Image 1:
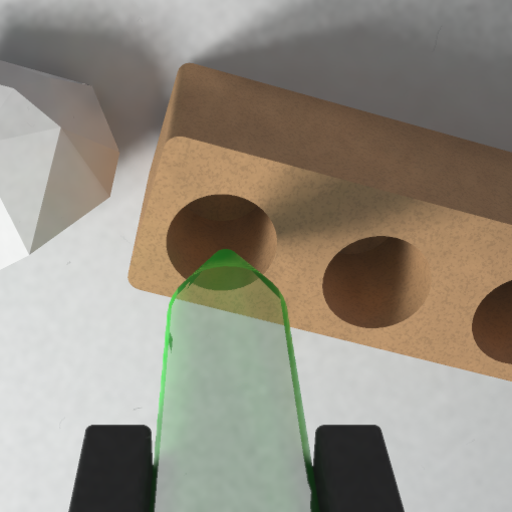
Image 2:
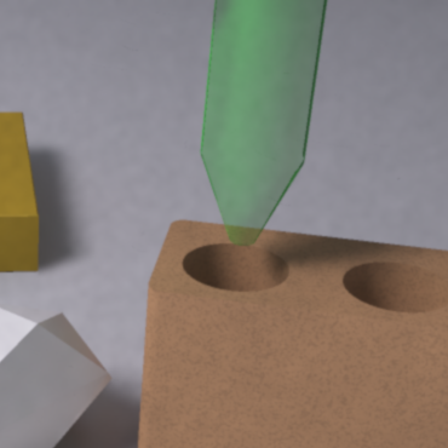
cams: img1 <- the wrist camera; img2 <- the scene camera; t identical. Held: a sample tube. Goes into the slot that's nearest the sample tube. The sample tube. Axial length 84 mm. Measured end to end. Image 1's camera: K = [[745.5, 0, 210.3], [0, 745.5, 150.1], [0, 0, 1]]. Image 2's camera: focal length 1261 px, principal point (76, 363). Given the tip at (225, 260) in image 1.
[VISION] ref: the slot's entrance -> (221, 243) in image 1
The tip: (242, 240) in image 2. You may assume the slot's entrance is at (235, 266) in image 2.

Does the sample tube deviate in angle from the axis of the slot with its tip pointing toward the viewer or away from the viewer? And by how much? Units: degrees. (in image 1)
0°
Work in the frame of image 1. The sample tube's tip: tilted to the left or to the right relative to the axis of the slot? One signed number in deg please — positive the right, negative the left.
-1
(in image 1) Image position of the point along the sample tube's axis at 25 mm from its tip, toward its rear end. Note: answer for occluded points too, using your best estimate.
(227, 322)
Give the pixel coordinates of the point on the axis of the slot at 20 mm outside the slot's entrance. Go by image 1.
(221, 288)
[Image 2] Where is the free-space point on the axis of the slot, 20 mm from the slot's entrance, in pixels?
(243, 195)
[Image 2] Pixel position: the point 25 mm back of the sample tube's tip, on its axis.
(253, 149)
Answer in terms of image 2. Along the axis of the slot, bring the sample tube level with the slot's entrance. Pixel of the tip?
(239, 266)
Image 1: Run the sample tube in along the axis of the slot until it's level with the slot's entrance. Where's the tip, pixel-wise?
(225, 244)
